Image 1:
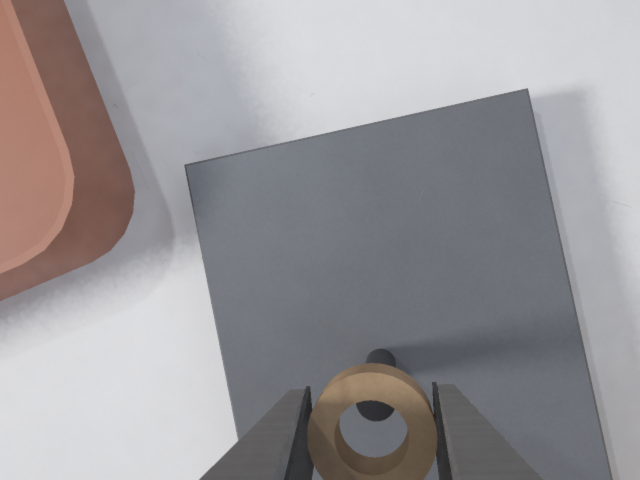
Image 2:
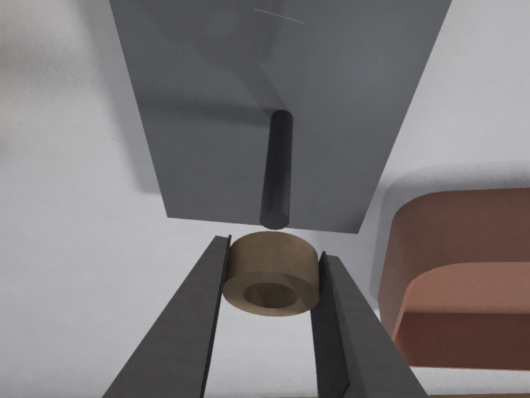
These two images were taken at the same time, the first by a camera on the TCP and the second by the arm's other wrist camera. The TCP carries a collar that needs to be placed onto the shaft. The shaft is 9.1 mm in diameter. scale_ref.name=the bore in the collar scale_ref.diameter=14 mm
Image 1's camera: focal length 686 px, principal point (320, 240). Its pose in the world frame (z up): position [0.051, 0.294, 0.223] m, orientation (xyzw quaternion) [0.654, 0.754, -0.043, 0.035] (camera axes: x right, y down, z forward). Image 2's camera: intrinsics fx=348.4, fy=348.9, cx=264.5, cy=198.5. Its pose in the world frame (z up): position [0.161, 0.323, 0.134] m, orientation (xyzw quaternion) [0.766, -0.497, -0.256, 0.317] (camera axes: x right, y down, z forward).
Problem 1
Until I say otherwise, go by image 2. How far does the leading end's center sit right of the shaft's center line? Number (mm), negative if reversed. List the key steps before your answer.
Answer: Leading end at (273, 257), shaft at (274, 220)
Gap along the axis ≈ 13.6 mm
Pushed straight on, it lands at (275, 218)
Its miss has a component of 1.4 px right
Scale that way ≈ 3.34 px/mm
Offset = 1.4 / 3.34 = 0.4 mm
Final answer: 0.4
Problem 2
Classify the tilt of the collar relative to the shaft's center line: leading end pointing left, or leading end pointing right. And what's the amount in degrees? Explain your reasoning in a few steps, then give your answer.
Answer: Leading end at (273, 257)
10 mm back along its center line: (270, 290)
If it were straight, that would be at (270, 290)
The difference has a component of 0.1 px right
At about 3.95 px/mm, that's 0.1 / 3.95 = 0.0 mm
Its rear end leans asin(0.0 / 10) = 0° that way
Final answer: 0°
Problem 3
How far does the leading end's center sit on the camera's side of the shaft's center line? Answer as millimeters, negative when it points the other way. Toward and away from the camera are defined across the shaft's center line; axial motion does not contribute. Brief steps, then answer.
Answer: Image 2: leading end at (273, 257), shaft at (274, 220)
Image 1: leading end at (373, 422), shaft at (375, 401)
Let g be the gap along the axis, d the offset away from image 2's camera, and s the offset to the right in image 2
s ≈ 0.4 mm
In image 2 it looks 9.8 mm out along the axis: 0.78 g + 0.62 d = 9.8
In image 1 it looks 4.3 mm out along the axis: 0.21 g - 0.92 d + 0.33 s = 4.3
Solving: g = 13.7 mm, d = -1.4 mm
Final answer: 1.4
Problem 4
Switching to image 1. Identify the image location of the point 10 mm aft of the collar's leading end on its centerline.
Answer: (371, 435)
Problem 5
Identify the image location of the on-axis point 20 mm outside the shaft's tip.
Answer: (373, 423)
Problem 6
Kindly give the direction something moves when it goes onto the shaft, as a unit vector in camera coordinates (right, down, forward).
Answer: [0.11, 0.02, 0.99]
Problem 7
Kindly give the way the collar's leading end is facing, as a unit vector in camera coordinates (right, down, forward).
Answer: [0.11, 0.02, 0.99]
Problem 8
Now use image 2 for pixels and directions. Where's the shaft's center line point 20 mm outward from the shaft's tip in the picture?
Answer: (269, 280)
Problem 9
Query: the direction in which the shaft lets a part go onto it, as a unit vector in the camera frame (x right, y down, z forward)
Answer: [0.08, -0.74, 0.67]
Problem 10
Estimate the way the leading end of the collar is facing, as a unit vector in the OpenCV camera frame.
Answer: [0.08, -0.74, 0.66]
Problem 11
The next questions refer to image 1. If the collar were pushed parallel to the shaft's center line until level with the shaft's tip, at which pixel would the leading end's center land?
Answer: (375, 407)
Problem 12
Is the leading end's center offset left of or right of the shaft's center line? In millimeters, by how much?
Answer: 0.1 mm left
